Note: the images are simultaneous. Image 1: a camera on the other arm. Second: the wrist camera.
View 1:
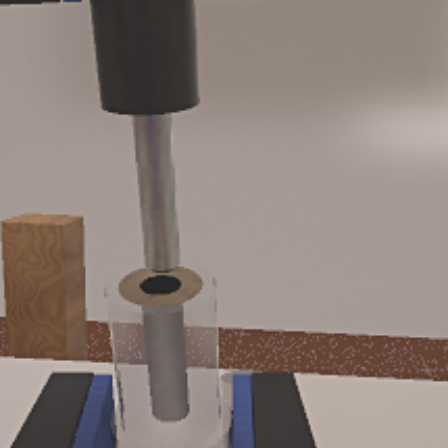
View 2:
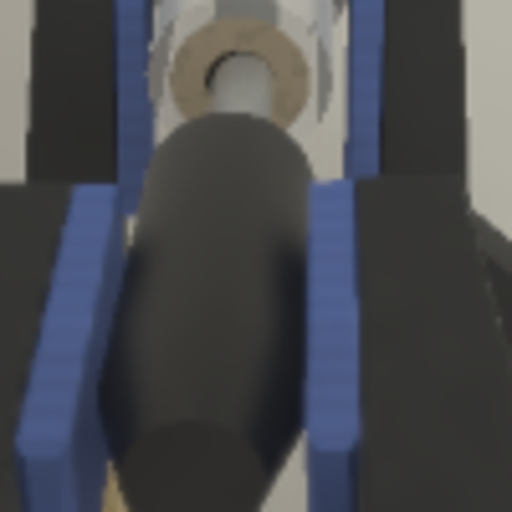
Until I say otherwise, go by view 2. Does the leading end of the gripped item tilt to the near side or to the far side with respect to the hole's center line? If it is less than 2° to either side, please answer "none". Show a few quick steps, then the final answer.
If it were straight, the gripped item would be seen about 26° from end-on
It's seen about 21° from end-on
Its rear end leans 26 - 21 = 5° to the near side, so its leading end points to the far side
Answer: far side
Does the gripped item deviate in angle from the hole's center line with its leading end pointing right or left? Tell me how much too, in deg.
right, 1°
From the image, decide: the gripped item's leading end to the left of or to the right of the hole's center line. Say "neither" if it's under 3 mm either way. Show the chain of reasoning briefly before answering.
Leading end at (244, 79), hole at (240, 81)
Gap along the axis ≈ 1.6 mm
Pushed straight in, it lands at (245, 68)
Its miss has a component of 4.0 px right
Scale that way ≈ 14.81 px/mm
Offset = 4.0 / 14.81 = 0.3 mm
Answer: neither
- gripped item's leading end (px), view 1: (163, 268)
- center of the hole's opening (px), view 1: (160, 285)
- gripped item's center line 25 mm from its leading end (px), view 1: (144, 29)
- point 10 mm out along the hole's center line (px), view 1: (153, 202)
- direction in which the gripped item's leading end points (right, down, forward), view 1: [0.03, 0.86, 0.51]
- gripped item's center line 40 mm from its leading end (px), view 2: (206, 379)
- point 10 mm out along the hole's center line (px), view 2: (233, 149)
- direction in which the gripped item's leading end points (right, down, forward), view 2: [-0.03, -0.40, 0.92]
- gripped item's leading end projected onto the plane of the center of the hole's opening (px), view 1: (164, 281)
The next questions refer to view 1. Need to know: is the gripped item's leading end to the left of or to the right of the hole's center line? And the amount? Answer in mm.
right, 0.5 mm
